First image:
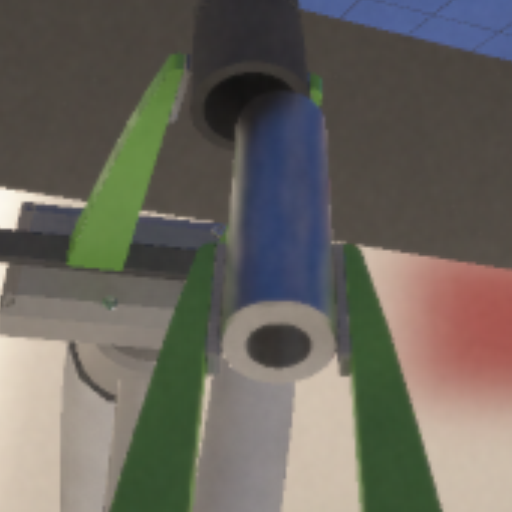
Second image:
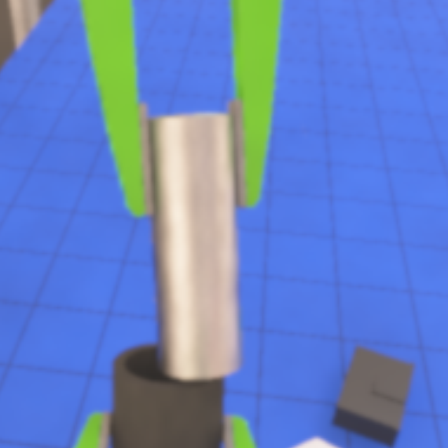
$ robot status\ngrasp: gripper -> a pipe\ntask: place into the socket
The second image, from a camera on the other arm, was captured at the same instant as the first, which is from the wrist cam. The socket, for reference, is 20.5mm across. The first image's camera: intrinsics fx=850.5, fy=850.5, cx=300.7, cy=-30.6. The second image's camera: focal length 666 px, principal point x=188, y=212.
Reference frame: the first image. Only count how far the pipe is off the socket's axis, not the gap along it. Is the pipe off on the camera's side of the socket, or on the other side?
the other side

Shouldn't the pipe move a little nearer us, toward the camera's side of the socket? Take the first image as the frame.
Yes

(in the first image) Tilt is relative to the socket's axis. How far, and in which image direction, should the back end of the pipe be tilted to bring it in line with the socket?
4° to the right

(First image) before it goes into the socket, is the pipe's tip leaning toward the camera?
no

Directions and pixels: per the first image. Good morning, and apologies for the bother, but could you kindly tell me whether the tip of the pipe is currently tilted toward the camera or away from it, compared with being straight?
Away

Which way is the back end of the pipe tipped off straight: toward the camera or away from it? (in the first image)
The back end is tipped toward the camera.

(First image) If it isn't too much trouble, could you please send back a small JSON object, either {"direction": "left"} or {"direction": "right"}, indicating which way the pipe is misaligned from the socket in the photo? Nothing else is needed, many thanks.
{"direction": "right"}

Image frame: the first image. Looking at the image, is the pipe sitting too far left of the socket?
No

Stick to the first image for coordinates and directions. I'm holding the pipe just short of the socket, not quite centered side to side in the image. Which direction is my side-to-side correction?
Leftward.
